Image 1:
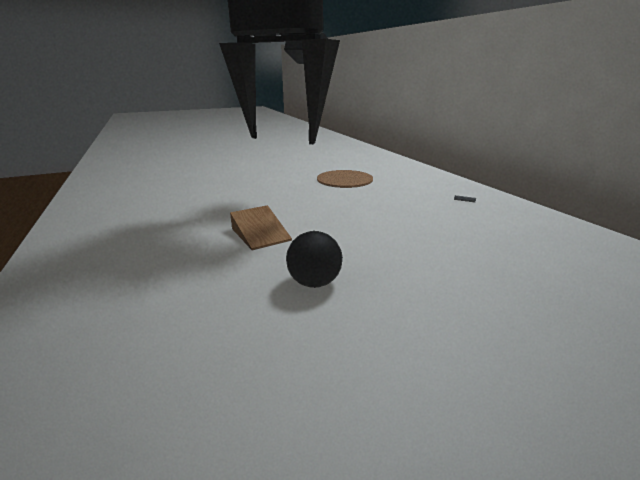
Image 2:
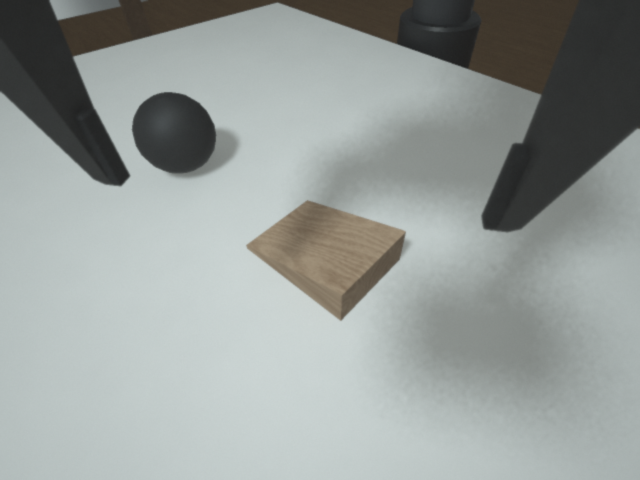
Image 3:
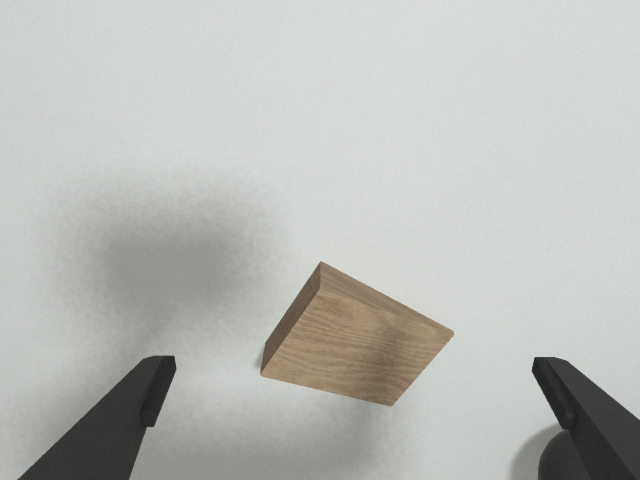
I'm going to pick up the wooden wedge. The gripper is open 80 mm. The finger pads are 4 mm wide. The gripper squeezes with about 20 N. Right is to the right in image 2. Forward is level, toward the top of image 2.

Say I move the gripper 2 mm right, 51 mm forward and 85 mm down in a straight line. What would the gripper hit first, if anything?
Nothing
